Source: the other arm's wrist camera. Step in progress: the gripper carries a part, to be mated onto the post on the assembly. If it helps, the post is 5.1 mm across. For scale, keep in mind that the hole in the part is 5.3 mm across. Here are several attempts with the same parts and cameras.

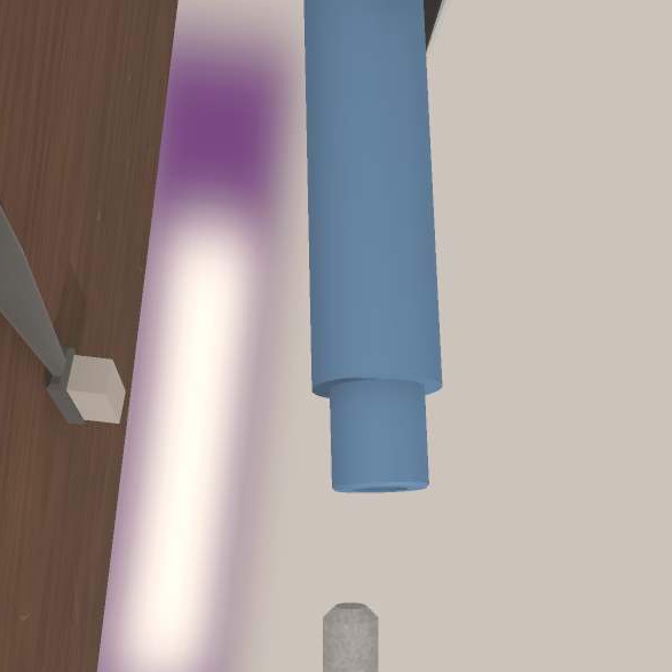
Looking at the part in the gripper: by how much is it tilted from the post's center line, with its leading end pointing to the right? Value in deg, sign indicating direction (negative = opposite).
1.9

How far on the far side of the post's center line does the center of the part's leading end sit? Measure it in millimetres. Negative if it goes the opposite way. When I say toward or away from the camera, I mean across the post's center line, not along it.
3

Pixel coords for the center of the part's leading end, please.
[380, 489]

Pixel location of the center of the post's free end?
[350, 605]

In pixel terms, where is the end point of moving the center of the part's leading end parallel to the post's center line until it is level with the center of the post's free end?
[380, 600]

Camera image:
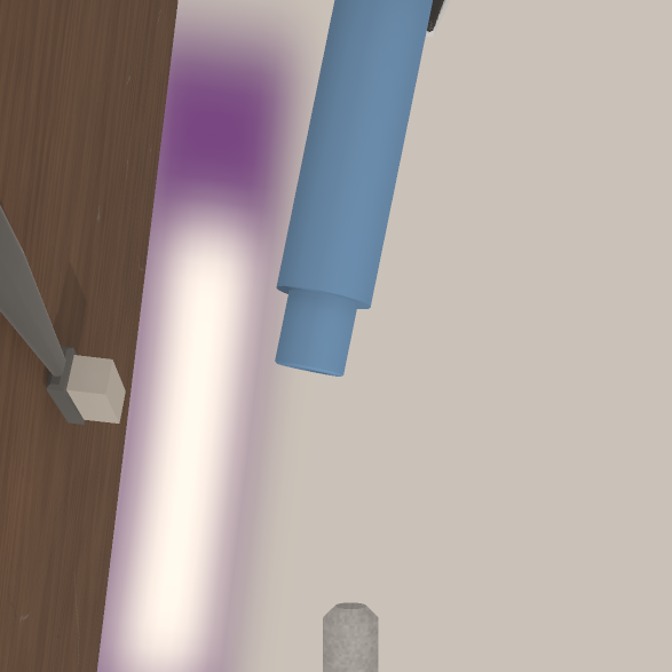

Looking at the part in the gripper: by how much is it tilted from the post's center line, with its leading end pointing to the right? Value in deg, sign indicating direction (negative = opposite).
-11.3

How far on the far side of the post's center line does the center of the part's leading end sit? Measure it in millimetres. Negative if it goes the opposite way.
32

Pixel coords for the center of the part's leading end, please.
[308, 370]

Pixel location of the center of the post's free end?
[350, 605]

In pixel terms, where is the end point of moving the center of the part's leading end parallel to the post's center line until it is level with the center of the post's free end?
[308, 555]

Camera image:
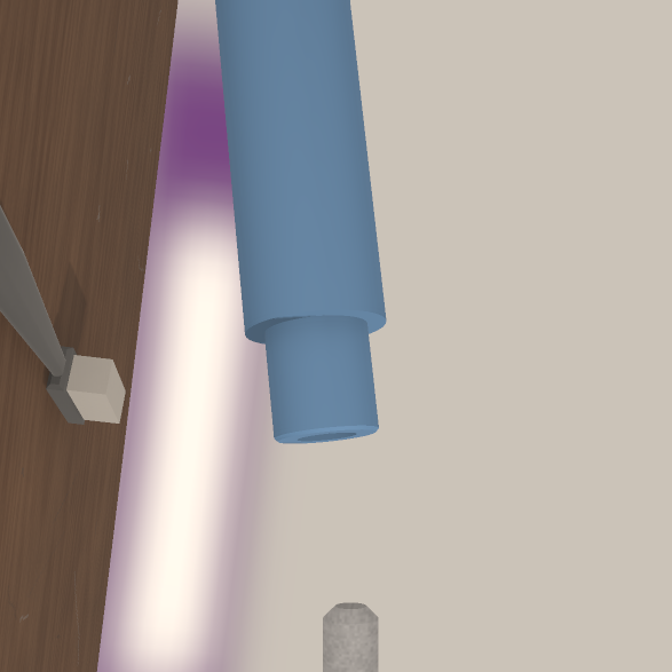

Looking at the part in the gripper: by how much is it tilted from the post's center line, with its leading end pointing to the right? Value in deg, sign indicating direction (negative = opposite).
6.0

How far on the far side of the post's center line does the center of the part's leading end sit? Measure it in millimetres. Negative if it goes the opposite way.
-3

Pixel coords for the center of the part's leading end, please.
[327, 436]

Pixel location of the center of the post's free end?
[350, 605]

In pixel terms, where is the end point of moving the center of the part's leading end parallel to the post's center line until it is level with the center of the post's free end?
[326, 614]
